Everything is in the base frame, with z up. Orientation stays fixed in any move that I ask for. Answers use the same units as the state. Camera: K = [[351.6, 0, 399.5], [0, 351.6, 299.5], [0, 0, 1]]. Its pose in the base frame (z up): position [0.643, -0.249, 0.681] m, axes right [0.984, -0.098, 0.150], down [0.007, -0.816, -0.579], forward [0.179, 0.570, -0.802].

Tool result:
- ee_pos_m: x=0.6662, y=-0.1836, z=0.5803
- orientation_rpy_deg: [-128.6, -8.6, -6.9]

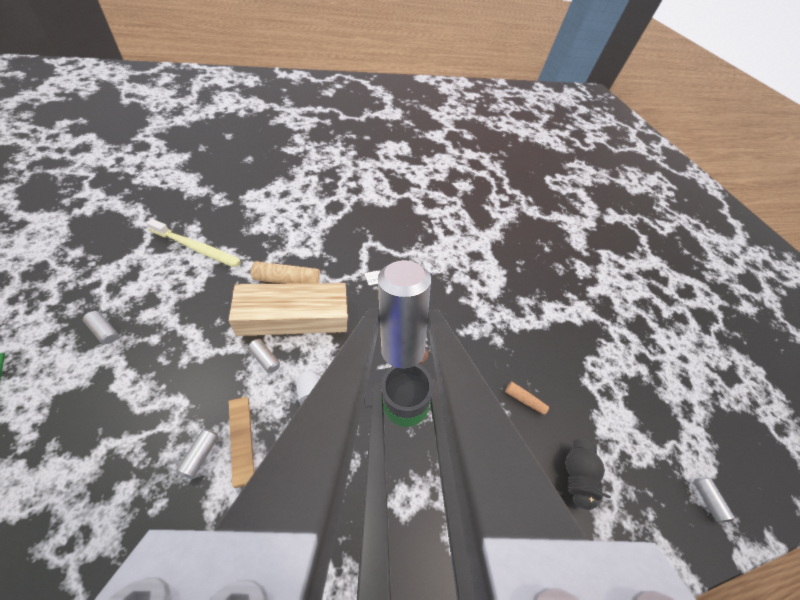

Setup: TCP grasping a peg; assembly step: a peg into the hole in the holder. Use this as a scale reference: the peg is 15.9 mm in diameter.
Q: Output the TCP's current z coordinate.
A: 0.5803
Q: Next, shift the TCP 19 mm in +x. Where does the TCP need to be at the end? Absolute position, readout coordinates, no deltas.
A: x=0.6852, y=-0.1836, z=0.5803
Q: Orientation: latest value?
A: [-128.6, -8.6, -6.9]
